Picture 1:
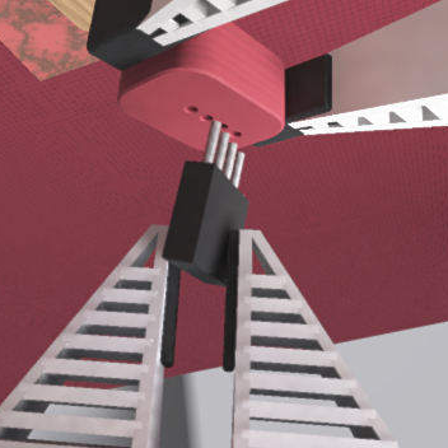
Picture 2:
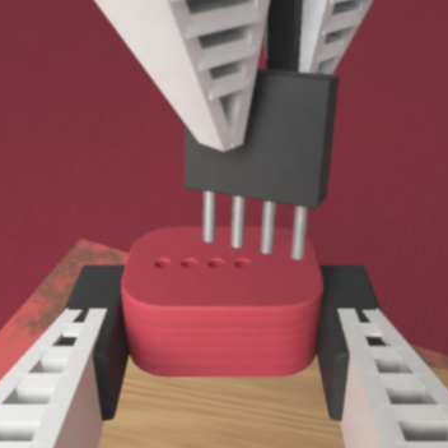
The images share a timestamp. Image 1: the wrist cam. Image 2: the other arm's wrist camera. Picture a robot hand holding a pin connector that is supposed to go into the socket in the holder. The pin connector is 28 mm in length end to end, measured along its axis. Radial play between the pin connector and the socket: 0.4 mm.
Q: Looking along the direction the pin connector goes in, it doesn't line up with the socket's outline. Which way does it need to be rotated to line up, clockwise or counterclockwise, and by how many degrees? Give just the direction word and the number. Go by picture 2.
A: counterclockwise 22.9
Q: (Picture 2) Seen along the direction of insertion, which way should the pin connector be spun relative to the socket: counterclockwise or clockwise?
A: It should be spun counterclockwise.
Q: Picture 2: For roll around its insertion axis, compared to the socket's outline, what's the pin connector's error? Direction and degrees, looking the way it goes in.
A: Clockwise 22.9°
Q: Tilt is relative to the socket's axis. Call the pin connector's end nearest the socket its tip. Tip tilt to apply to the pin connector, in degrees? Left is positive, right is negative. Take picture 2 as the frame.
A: -2.5°
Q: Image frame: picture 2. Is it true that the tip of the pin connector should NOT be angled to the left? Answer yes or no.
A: yes
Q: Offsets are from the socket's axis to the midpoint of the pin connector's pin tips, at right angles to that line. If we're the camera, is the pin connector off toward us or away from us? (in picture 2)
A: toward us
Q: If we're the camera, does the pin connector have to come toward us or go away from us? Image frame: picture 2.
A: away from us
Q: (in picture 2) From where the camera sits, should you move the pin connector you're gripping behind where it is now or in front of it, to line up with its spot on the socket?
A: Behind
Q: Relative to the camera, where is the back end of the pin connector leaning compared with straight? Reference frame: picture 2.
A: Away from the camera
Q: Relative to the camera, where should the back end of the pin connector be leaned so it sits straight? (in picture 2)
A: Toward the camera
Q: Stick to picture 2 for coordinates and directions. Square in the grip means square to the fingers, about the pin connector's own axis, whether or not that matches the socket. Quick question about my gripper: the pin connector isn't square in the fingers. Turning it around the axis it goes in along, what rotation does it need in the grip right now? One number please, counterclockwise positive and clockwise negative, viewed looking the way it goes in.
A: -19.3°
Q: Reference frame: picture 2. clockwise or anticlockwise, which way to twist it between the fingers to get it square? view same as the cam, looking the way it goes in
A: clockwise
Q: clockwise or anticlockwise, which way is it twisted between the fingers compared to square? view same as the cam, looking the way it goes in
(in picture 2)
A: anticlockwise
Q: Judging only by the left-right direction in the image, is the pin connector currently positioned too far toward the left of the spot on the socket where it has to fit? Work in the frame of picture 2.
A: No
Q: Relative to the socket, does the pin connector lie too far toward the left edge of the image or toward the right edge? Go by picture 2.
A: It lies too far toward the right edge.
